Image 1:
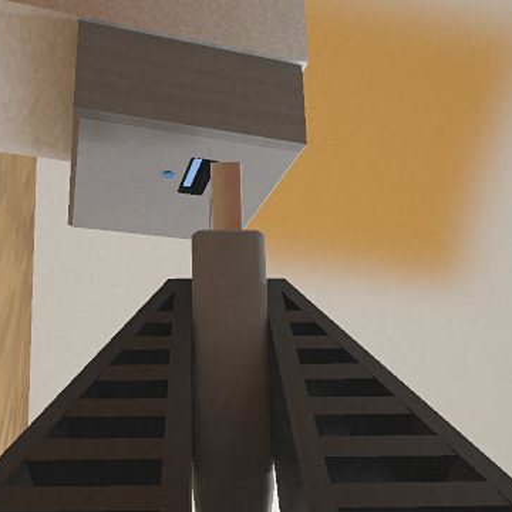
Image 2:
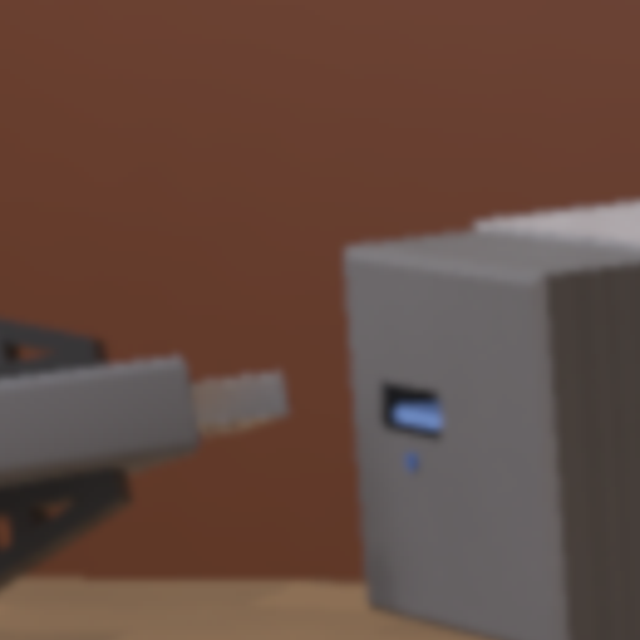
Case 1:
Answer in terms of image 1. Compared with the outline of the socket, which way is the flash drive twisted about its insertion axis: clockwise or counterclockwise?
It's twisted counterclockwise.
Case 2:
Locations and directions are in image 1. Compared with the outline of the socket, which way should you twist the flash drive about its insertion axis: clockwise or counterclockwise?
Twist it clockwise.
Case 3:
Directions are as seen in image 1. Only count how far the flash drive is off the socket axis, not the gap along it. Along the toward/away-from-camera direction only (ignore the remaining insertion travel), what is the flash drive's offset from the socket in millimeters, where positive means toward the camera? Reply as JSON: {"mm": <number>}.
{"mm": 14.3}
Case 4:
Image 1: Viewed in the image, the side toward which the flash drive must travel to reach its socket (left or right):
Left
